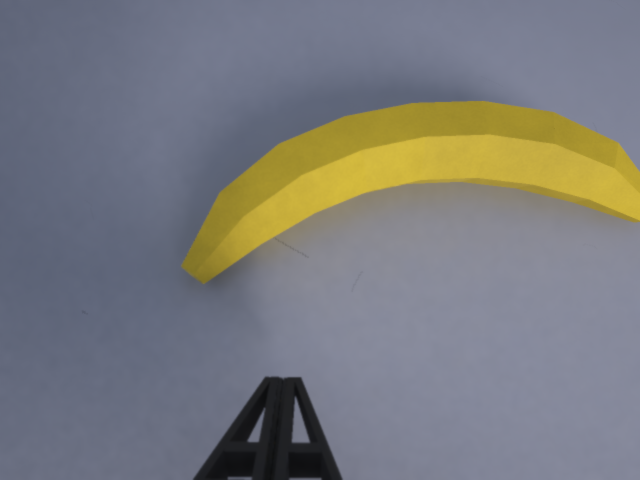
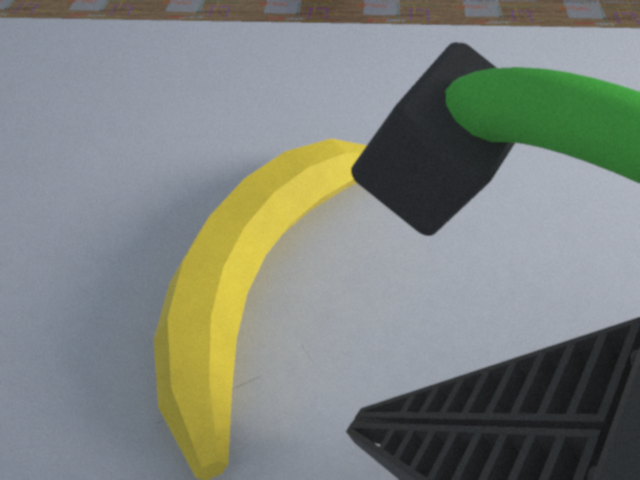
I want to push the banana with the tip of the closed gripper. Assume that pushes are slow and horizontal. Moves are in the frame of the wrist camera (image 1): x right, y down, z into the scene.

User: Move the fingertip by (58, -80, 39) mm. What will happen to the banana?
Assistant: It slides along with almost no turn.
